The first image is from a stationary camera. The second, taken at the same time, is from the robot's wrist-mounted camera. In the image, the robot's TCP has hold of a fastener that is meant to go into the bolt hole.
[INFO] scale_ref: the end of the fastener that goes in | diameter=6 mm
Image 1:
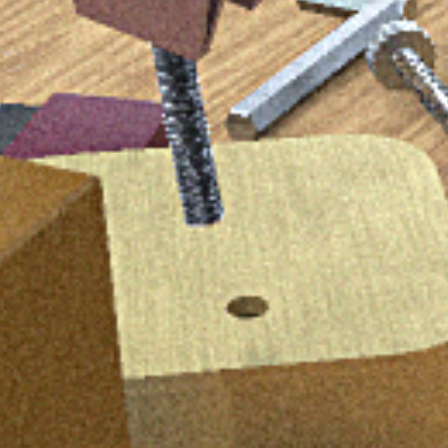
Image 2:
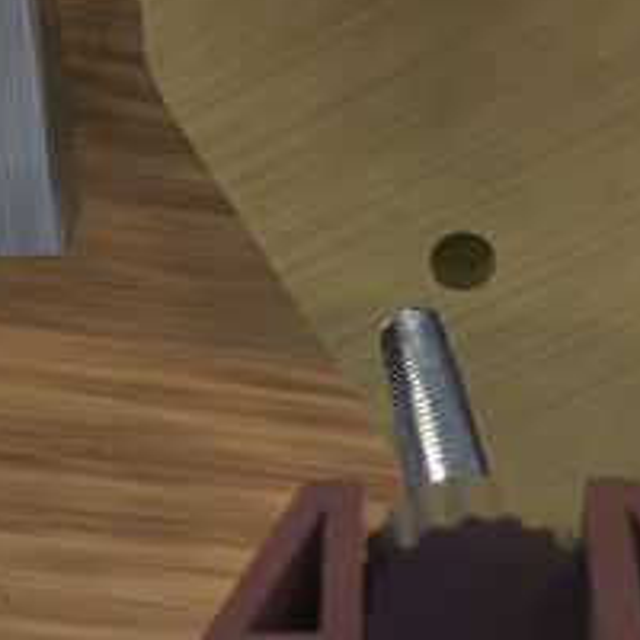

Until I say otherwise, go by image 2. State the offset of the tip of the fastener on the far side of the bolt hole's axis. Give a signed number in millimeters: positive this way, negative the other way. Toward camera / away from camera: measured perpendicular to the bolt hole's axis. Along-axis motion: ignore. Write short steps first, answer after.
Image 2: tip at [414, 336], bolt hole at [462, 261]
Image 1: tip at [204, 220], bolt hole at [248, 307]
Let g be the gap along the axis, d the offset away from image 2's camera, and s the offset to the right in image 2
s ≈ -4.8 mm
In image 2 it looks 5.7 mm out along the axis: 0.54 g + 0.84 d + 0.02 s = 5.7
In image 1 it looks 12.6 mm out along the axis: 0.85 g - 0.2 d + 0.49 s = 12.6
Solving: g = 16.7 mm, d = -3.8 mm
Answer: -3.8
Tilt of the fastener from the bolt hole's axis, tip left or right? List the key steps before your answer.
Tip at [414, 336]
30 mm back along its center line: [462, 543]
If it were straight, that would be at [424, 607]
The difference has a component of 41.7 px right
At about 15.2 px/mm, that's 41.7 / 15.2 = 2.7 mm
Its rear end leans asin(2.7 / 30) = 5° that way, so its tip points left
Answer: Left
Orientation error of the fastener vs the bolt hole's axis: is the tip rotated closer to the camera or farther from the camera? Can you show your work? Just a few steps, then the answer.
If it were straight, the fastener would be seen about 35° from end-on
It's seen about 27° from end-on
Its rear end leans 35 - 27 = 8° closer to the camera, so its tip points farther from the camera
Answer: Farther
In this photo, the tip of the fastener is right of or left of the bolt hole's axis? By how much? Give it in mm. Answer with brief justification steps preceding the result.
Tip at [414, 336], bolt hole at [462, 261]
Gap along the axis ≈ 16.8 mm
Pushed straight in, it lands at [410, 230]
Its miss has a component of 50.5 px left
Scale that way ≈ 10.63 px/mm
Offset = 50.5 / 10.63 = 4.8 mm
Answer: Left, 4.8 mm
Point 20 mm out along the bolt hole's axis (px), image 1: [240, 188]
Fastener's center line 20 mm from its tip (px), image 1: [179, 86]
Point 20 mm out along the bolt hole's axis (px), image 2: [475, 395]
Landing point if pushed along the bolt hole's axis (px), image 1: [212, 320]
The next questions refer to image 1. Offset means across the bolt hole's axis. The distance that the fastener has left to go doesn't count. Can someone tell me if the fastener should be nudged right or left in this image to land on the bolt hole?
It should be nudged right.
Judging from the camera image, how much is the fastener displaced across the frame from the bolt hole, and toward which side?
5.4 mm toward the left
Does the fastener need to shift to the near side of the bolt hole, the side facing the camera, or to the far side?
far
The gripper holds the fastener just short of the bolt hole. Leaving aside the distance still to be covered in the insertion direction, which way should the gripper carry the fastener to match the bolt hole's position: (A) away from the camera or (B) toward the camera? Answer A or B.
A
